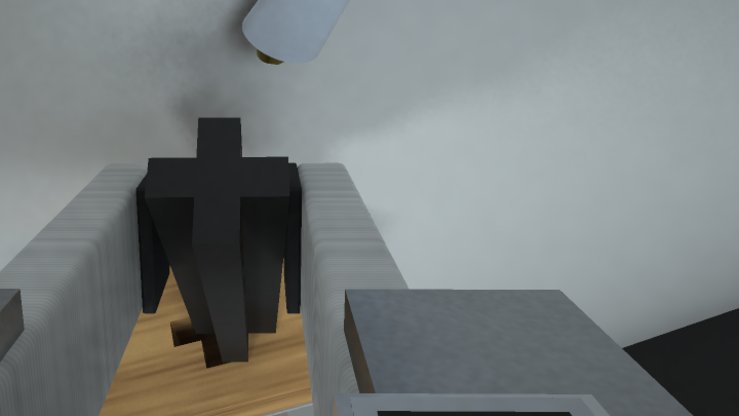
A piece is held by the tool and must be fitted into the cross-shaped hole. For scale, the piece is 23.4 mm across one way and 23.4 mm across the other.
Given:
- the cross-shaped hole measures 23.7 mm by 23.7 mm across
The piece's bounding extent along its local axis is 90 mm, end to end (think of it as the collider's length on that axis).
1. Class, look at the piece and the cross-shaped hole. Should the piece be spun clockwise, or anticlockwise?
anticlockwise

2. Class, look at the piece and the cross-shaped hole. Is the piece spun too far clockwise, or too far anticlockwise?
clockwise

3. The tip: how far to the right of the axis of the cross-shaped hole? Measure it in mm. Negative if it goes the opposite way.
+7.3

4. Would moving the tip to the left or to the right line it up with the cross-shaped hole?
left

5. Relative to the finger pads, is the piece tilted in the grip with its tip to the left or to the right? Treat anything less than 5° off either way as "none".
none
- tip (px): [235, 320]
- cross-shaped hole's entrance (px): [211, 324]
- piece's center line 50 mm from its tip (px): [228, 261]
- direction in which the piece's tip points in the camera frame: [0.01, 0.52, 0.86]
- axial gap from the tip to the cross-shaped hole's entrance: 0.3 mm
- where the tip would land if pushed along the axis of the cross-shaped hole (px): [235, 321]
